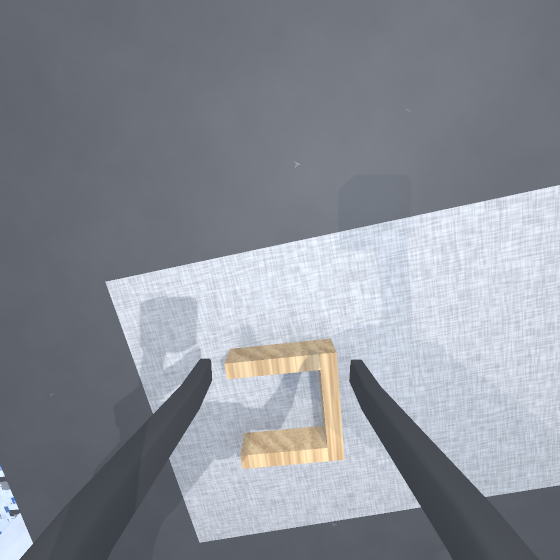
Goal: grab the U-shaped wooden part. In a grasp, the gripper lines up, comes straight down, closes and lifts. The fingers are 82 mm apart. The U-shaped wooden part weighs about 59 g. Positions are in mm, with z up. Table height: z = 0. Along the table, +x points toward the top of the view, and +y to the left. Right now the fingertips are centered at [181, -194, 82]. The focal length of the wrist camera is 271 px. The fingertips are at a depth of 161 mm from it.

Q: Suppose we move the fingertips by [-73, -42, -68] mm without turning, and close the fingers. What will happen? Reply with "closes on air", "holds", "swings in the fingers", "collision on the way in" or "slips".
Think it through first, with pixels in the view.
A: Open fingertips: [281, 403] and [373, 403]
Their height above the table: 15 mm
Way in: clear.
The fingers overlap it by 12 mm from their tips.
Width at the pads: 15 mm
Once gripped, the pads press on it head-on.
Weight: about 59 g
Center of mass: [299, 402], 28 mm horizontally from the middle of where it's gripped
The pads can hold that.
Answer: holds
